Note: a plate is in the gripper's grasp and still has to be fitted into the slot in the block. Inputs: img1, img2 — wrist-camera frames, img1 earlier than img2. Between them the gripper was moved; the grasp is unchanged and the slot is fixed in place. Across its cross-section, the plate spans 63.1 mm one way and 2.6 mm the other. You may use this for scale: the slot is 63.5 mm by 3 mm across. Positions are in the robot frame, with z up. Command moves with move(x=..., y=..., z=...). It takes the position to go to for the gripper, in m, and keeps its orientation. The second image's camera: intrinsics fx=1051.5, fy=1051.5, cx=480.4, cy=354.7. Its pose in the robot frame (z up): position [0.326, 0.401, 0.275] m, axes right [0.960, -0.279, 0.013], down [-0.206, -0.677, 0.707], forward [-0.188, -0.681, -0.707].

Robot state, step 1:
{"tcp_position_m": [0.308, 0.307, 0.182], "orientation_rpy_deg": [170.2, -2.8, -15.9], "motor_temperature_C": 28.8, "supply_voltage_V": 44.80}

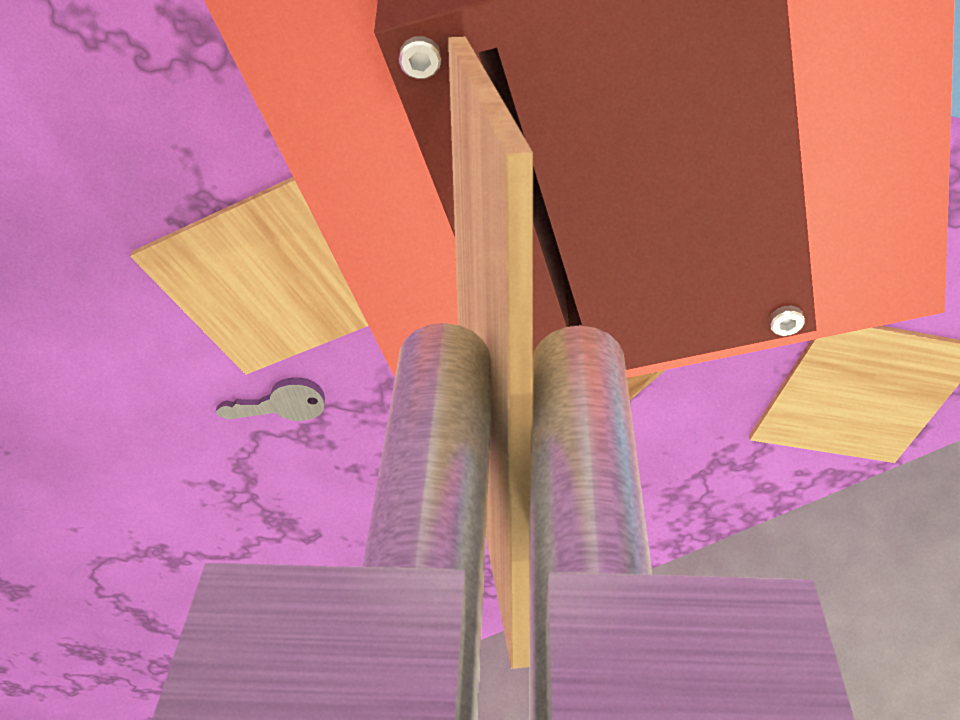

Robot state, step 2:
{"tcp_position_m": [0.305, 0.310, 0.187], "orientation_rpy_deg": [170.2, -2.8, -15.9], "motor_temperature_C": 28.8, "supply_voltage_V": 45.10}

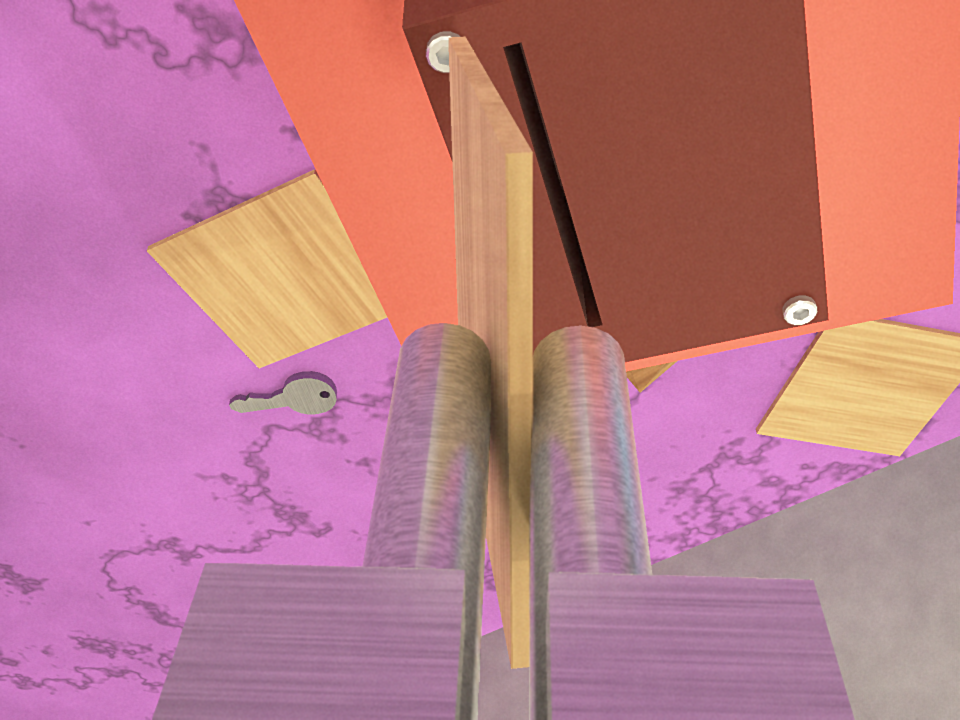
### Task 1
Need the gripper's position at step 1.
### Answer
[0.308, 0.307, 0.182]
